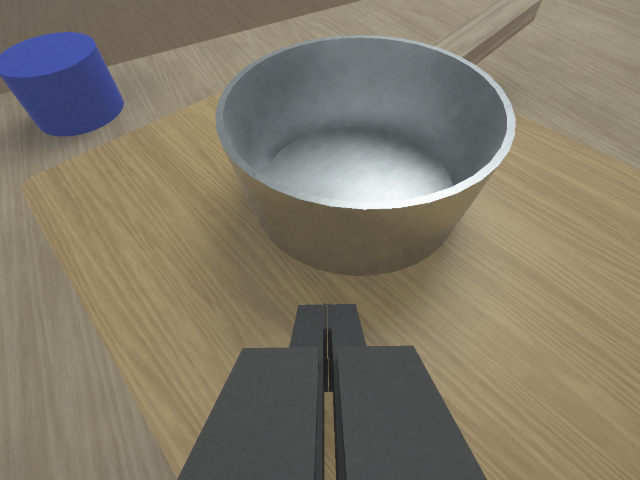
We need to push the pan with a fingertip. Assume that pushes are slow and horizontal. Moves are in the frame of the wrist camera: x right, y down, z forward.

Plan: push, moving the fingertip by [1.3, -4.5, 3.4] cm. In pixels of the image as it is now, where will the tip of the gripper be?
[353, 219]

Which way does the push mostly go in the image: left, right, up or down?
up

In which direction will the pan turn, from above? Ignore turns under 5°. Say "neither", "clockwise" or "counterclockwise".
neither

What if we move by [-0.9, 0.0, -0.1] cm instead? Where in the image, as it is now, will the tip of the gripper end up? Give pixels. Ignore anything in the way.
[303, 331]
